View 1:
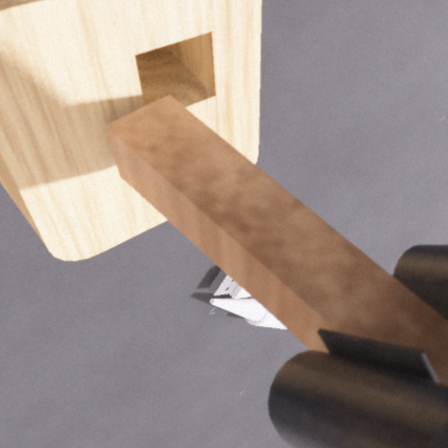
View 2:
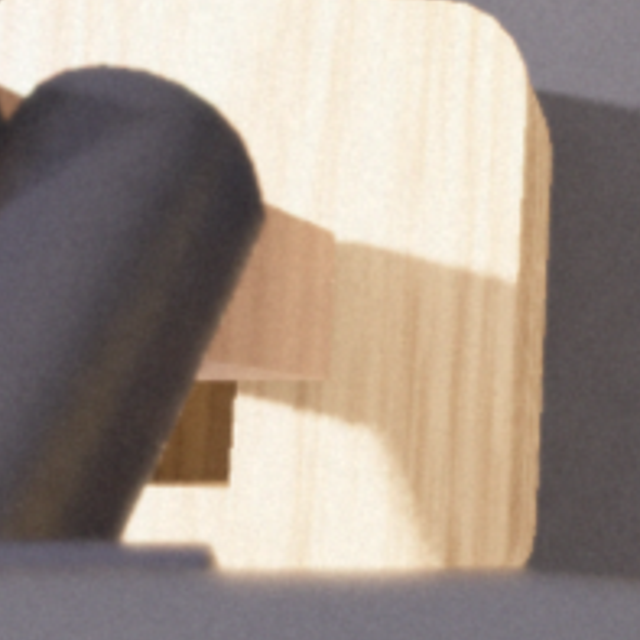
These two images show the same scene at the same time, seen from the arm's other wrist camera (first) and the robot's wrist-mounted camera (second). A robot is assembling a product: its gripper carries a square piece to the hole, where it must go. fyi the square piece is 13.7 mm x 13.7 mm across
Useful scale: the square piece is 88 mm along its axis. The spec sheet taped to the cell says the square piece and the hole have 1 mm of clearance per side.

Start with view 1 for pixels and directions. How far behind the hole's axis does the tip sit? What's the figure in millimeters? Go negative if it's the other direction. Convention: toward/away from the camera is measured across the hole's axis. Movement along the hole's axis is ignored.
3.8

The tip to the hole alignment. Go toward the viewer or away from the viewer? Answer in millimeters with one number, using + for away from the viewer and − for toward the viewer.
-3.8

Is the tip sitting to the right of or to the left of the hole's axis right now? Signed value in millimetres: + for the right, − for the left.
-12.7

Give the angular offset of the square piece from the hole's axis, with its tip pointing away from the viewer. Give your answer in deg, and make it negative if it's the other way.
-3.2

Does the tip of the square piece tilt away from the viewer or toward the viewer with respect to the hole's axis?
toward

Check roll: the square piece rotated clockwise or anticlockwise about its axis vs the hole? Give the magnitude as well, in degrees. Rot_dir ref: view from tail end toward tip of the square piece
anticlockwise, 1.0°

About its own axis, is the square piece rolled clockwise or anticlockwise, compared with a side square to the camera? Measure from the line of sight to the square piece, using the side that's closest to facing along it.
clockwise

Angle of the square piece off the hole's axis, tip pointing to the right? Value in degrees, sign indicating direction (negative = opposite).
-5.7
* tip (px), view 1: x=144, y=136
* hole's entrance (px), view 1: x=179, y=77
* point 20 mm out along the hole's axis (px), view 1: x=240, y=138
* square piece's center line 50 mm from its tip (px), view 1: x=331, y=297
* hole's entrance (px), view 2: x=148, y=401
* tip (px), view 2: x=258, y=305
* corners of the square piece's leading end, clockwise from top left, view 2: x=188, y=232, x=335, y=232, x=329, y=380, x=180, y=380
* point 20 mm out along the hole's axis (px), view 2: x=72, y=393
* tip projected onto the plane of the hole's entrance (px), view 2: x=263, y=307
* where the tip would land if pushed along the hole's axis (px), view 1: x=138, y=130
